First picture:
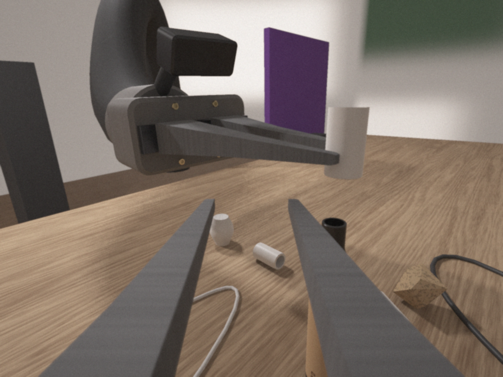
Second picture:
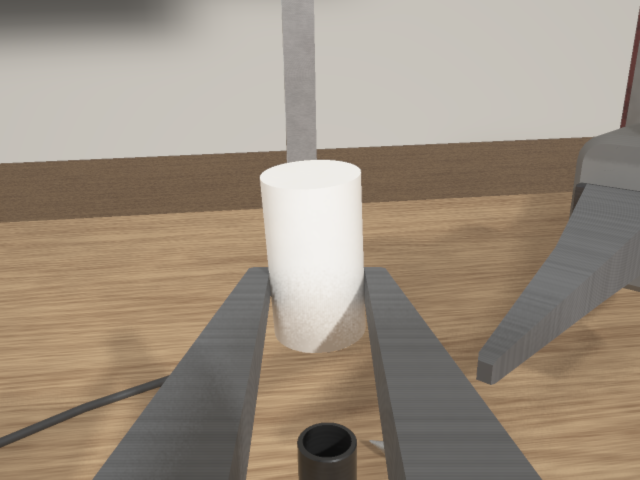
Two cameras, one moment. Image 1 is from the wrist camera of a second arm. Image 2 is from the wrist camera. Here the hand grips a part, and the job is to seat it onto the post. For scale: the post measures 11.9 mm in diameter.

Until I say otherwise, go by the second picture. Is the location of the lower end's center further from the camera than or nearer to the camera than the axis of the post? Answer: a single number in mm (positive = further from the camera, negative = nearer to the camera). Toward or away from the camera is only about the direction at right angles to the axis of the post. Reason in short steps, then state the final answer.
The second picture: lower end at (320, 329), post at (327, 440)
The first picture: lower end at (342, 175), post at (334, 222)
Let g be the gap along the axis, d the offset away from the second picture's camera, and s the offset to the right in the second picture
s ≈ -1.0 mm
In the second picture it looks 19.8 mm out along the axis: 0.77 g + 0.63 d = 19.8
In the first picture it looks 21.8 mm out along the axis: 0.91 g - 0.22 d - 0.35 s = 21.8
Solving: g = 24.1 mm, d = 2.0 mm
Final answer: +2.0
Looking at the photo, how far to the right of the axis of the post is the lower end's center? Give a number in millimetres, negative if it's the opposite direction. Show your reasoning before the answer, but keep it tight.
Lower end at (320, 329), post at (327, 440)
Gap along the axis ≈ 24.0 mm
Pushed straight on, it lands at (321, 434)
Its miss has a component of 5.1 px to the left
Scale that way ≈ 5.02 px/mm
Offset = 5.1 / 5.02 = 1.0 mm
Final answer: -1.0
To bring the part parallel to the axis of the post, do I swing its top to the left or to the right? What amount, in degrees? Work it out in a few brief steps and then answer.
Lower end at (320, 329)
30 mm back along its center line: (310, 174)
If it were straight, that would be at (317, 173)
The difference has a component of 7.0 px to the left
At about 5.95 px/mm, that's 7.0 / 5.95 = 1.2 mm
Its top leans asin(1.2 / 30) = 2° that way, so its lower end points to the right
Final answer: 2 degrees right
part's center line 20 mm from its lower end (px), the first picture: (346, 131)
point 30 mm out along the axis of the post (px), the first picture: (338, 162)
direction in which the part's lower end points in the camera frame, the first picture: [0.00, 0.96, 0.28]
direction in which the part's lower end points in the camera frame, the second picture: [0.06, 0.92, 0.39]
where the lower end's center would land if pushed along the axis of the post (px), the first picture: (338, 222)
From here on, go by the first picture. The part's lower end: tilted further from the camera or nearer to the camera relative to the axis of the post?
nearer
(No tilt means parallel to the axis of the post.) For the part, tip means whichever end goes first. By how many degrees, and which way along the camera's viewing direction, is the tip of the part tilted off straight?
2° toward the camera
